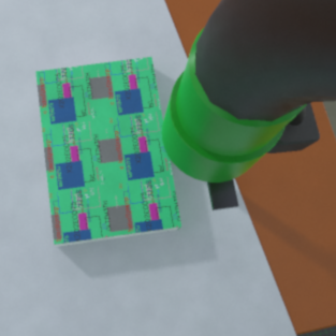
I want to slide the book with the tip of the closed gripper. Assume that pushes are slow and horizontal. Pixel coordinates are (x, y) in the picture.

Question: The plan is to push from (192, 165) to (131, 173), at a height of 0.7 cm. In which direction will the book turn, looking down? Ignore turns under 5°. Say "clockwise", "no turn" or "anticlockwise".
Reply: clockwise
